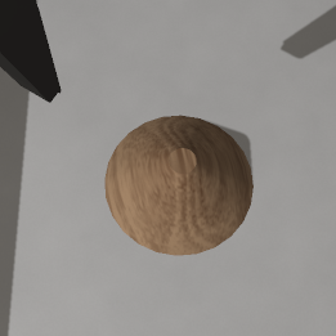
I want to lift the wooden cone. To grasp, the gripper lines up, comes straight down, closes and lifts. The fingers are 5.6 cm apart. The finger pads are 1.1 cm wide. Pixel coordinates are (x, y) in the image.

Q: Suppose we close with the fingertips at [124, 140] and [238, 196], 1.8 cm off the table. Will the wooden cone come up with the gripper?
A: No
